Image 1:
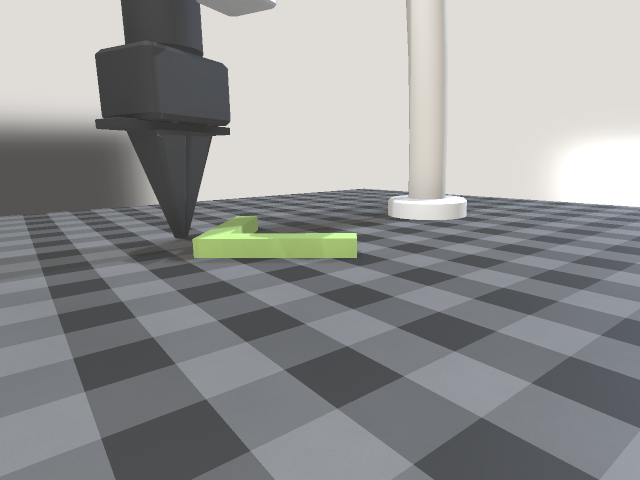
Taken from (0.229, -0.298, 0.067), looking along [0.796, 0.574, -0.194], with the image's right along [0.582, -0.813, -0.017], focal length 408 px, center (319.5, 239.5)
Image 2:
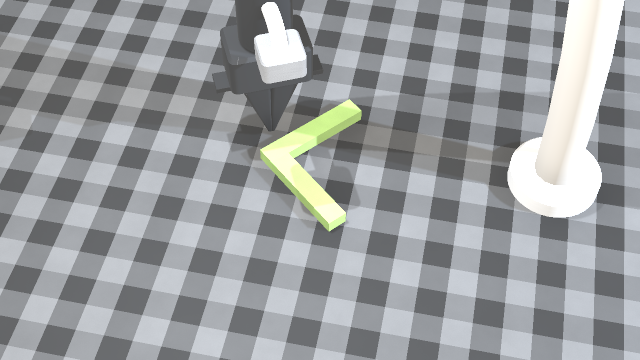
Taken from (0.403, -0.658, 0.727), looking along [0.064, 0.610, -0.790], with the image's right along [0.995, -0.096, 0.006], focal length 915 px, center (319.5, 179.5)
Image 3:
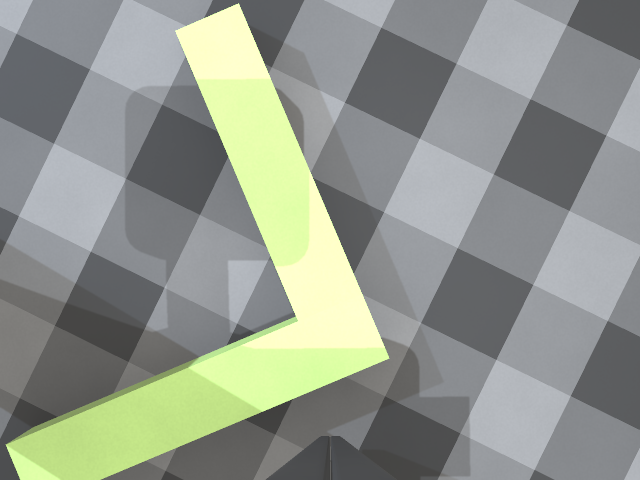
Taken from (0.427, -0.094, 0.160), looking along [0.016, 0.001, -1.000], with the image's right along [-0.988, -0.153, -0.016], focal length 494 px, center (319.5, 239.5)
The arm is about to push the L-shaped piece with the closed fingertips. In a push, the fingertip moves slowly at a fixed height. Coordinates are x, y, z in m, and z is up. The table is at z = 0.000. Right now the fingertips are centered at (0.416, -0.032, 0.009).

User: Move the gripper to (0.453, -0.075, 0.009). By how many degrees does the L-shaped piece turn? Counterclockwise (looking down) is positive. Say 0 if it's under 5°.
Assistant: 0

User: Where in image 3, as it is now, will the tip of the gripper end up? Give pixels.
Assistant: (232, 289)

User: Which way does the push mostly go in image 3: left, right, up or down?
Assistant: up

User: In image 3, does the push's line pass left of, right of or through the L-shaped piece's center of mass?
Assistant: Through it
